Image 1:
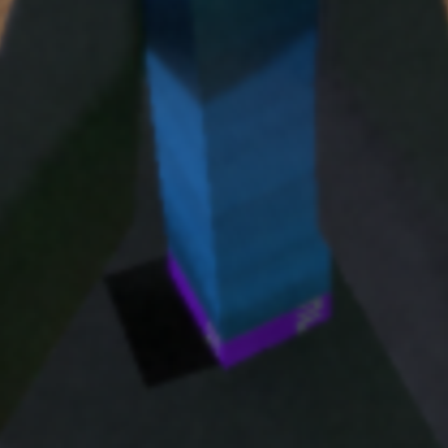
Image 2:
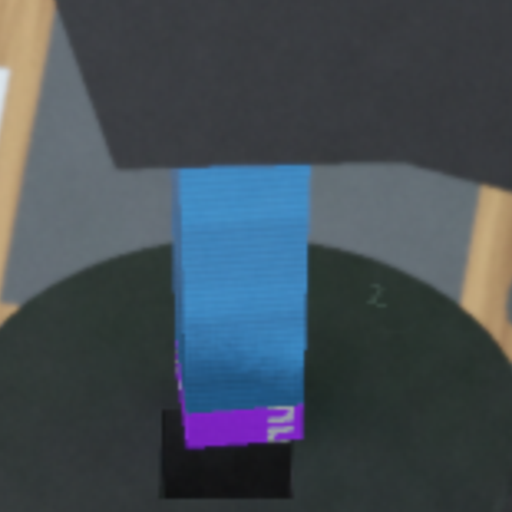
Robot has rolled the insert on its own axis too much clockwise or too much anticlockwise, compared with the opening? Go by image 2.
anticlockwise

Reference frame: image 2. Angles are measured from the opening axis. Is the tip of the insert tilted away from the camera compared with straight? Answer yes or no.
yes

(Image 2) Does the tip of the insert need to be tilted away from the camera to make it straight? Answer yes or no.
no

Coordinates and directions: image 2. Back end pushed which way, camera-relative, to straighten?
Away from the camera.

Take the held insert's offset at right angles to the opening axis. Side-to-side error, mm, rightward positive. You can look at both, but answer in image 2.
0.9 mm

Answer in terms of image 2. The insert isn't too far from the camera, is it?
Yes, it is.

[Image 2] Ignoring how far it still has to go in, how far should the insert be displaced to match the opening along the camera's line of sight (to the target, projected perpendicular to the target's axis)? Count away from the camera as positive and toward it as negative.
-4.5 mm
